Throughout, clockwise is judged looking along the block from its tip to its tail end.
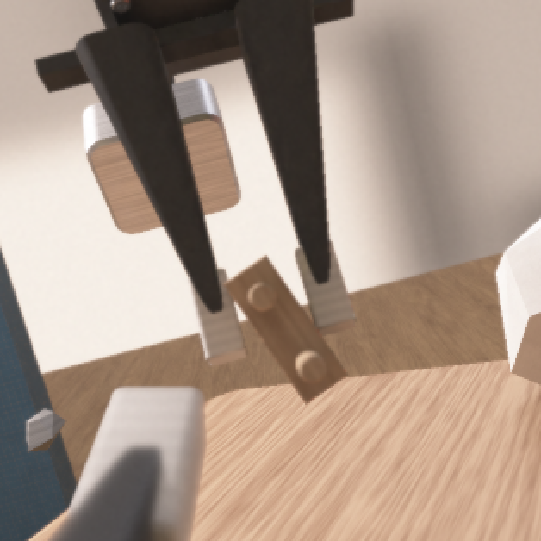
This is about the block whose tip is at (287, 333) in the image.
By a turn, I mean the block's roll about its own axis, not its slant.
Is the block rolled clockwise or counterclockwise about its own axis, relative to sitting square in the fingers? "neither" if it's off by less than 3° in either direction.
counterclockwise
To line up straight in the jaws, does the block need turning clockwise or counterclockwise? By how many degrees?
clockwise, 19°
